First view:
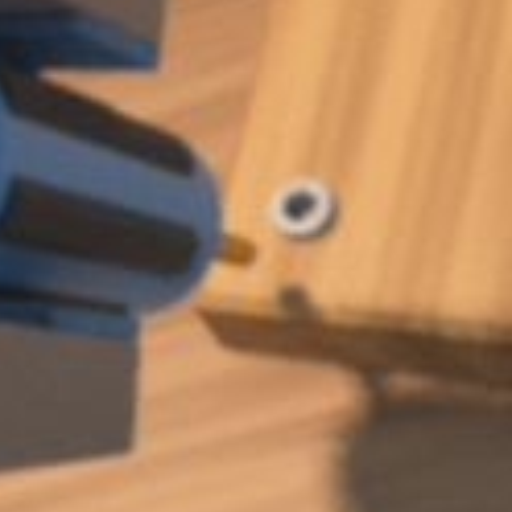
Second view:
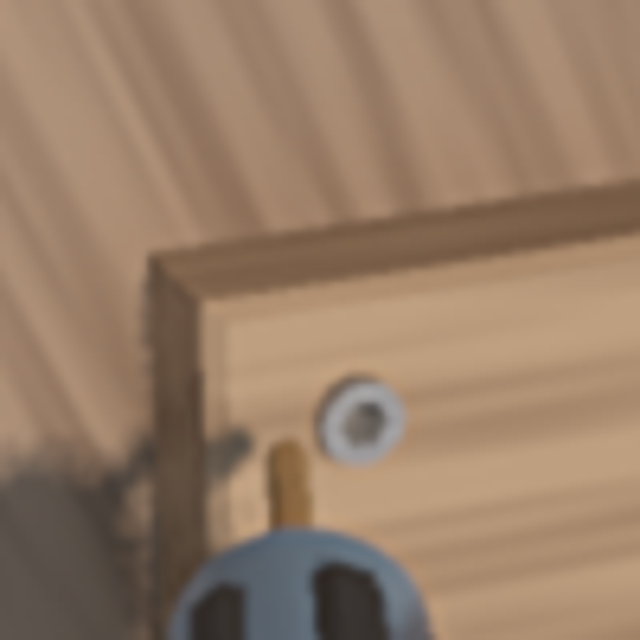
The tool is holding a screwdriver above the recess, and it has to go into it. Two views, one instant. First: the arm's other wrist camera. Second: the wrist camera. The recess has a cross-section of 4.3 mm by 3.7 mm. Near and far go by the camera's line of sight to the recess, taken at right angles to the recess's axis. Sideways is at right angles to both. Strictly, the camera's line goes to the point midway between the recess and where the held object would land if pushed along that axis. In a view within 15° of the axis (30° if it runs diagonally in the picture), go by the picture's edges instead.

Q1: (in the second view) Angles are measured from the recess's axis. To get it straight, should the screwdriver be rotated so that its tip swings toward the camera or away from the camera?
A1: Toward the camera
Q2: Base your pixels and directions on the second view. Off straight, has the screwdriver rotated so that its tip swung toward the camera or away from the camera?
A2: Away from the camera
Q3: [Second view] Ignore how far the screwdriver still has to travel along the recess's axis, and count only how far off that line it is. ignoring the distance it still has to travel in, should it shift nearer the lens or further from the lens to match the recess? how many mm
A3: further from the lens, 8.2 mm
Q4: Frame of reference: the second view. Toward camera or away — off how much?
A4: 8.2 mm toward the camera.
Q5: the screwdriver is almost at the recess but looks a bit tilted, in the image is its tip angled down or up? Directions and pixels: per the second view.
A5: its tip is angled up.
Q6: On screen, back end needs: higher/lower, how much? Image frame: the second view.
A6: Higher, 15°
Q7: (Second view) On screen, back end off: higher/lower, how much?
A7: Lower, 15°
